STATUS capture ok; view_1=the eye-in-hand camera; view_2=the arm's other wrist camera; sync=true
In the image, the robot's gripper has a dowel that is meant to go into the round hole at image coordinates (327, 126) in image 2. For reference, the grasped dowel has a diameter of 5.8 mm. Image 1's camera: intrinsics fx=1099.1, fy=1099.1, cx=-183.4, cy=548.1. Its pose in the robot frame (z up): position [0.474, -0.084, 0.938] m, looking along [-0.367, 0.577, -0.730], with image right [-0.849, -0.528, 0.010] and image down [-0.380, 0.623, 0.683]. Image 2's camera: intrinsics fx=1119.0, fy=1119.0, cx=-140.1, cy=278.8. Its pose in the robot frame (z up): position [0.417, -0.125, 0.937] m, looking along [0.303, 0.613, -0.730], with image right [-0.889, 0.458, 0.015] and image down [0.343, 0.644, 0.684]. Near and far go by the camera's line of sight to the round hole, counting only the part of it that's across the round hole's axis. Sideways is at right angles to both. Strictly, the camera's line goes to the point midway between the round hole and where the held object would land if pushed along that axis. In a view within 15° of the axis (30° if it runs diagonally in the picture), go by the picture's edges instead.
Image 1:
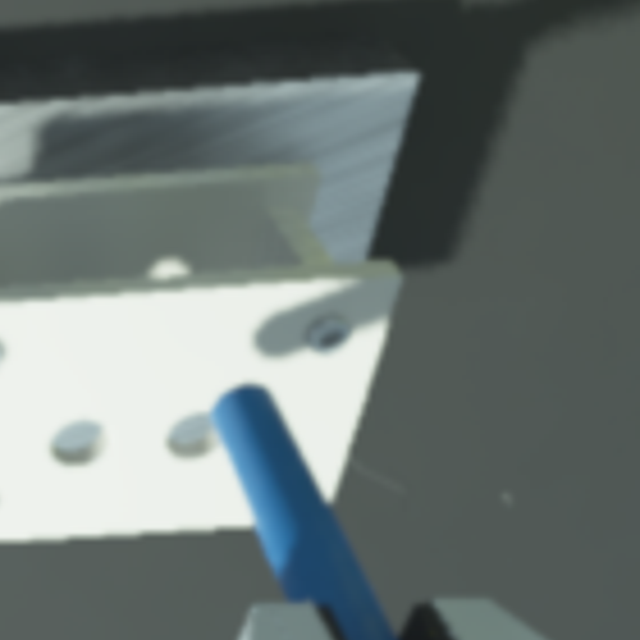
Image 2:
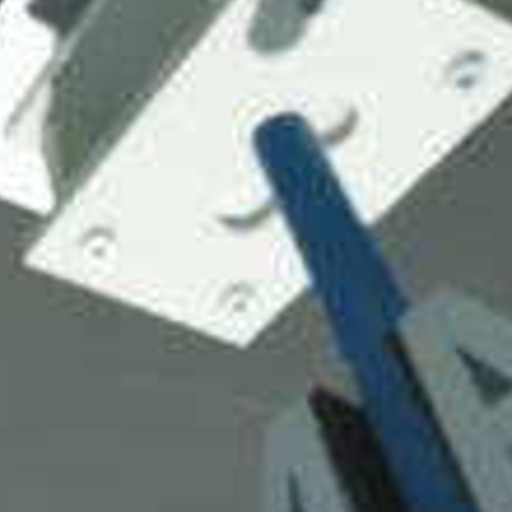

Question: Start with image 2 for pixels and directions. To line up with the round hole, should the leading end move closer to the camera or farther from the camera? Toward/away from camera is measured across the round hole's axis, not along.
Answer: Farther

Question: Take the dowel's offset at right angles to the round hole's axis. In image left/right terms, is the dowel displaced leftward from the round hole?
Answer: Yes

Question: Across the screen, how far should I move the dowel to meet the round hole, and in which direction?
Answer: 4.0 mm to the right
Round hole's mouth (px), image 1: (197, 436)
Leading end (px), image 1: (242, 408)
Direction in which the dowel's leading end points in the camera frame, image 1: [0.00, -0.69, 0.72]
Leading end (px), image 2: (280, 136)
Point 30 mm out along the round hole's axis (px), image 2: (451, 351)
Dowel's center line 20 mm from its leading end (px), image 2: (357, 294)
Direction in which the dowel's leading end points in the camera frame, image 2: [-0.02, -0.70, 0.72]
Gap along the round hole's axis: 8.0 mm
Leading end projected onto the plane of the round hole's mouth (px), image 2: (256, 86)
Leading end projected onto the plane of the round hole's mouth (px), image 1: (218, 359)

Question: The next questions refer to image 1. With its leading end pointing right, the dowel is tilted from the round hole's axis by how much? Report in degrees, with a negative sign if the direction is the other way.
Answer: 1
